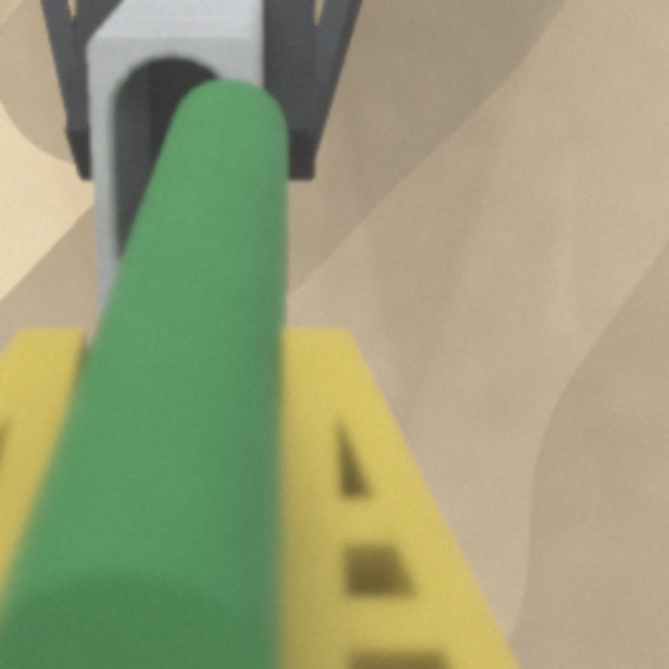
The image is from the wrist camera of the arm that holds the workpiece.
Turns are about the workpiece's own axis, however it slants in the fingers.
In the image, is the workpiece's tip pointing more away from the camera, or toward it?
Away
